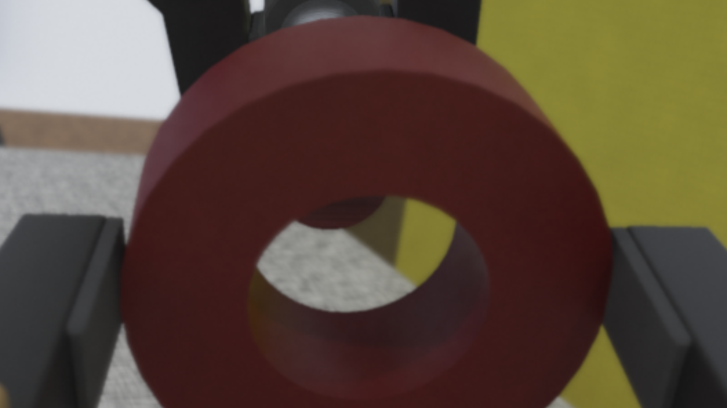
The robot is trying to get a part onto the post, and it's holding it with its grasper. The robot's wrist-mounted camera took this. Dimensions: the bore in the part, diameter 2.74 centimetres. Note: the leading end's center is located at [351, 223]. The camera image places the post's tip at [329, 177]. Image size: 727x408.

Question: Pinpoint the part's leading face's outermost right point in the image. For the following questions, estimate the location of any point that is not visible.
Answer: [561, 202]
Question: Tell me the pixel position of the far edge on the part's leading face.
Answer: [361, 390]
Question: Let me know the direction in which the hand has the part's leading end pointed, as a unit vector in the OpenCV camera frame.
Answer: [-0.07, -0.47, 0.88]
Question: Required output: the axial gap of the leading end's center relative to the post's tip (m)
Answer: 0.013 m
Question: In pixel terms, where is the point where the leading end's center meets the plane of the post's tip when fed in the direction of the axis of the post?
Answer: [347, 178]
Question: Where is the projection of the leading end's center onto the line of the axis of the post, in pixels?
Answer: [331, 222]
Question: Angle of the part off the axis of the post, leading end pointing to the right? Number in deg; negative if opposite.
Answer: -4
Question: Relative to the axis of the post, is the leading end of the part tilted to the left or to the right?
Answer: Left
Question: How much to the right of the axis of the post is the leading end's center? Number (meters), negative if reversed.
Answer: +0.002
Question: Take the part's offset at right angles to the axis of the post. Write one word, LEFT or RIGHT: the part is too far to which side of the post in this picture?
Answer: RIGHT
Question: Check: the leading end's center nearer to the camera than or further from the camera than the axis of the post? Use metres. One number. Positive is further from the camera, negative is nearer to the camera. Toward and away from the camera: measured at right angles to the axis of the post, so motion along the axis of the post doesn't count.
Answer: 0.000
